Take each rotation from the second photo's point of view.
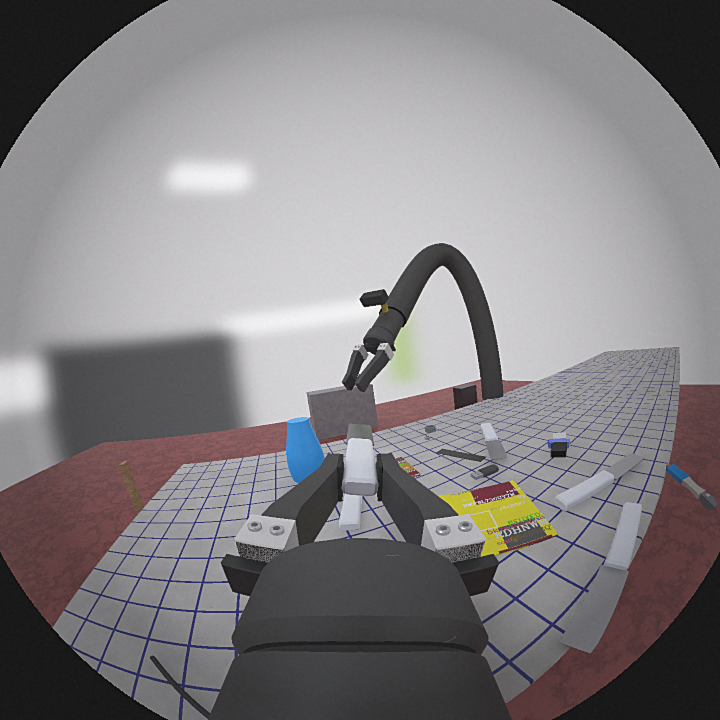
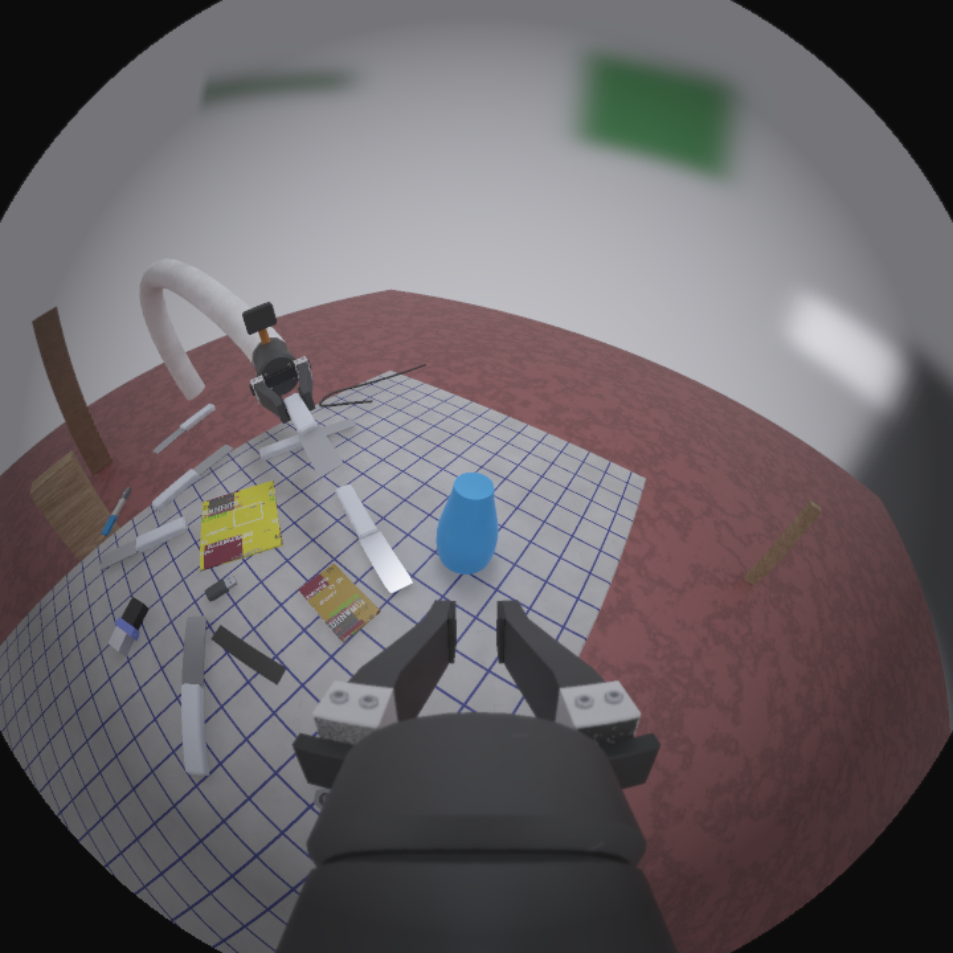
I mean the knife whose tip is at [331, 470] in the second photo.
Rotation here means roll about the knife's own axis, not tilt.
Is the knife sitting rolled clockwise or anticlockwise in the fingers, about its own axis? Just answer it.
Anticlockwise
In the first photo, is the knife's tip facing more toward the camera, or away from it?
Away
